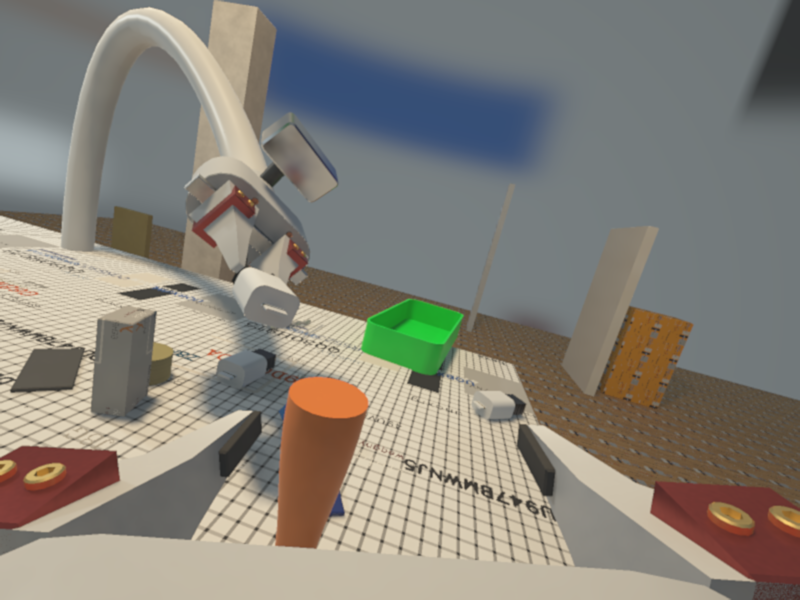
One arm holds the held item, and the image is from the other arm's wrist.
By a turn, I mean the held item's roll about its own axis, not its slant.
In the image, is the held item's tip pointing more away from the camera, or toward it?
Toward
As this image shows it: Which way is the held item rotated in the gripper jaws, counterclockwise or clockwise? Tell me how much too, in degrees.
18° counterclockwise
